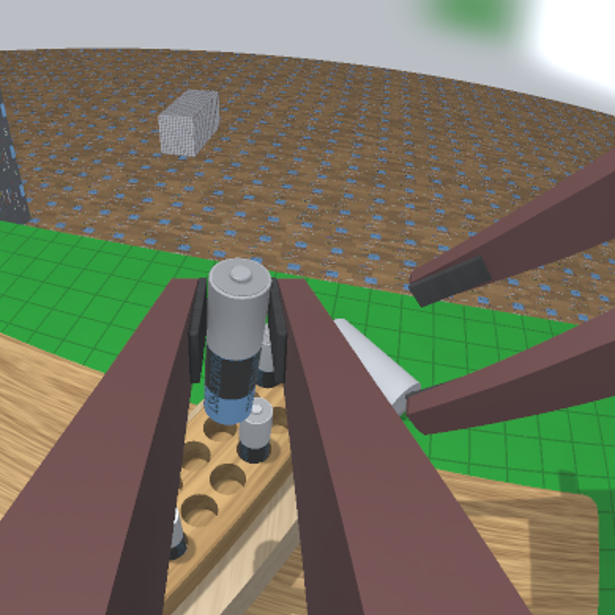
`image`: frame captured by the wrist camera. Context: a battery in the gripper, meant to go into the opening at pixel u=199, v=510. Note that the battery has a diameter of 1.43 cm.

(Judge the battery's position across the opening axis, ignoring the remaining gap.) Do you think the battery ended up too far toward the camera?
Yes
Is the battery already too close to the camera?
Yes
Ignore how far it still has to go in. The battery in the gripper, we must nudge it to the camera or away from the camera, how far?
Away from the camera, 6 mm.
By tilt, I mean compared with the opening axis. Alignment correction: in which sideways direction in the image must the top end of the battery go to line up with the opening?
Left
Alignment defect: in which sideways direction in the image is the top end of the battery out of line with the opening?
Right
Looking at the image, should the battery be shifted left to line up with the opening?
Yes
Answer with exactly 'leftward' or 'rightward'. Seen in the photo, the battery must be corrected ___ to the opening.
leftward
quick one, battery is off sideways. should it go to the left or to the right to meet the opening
to the left
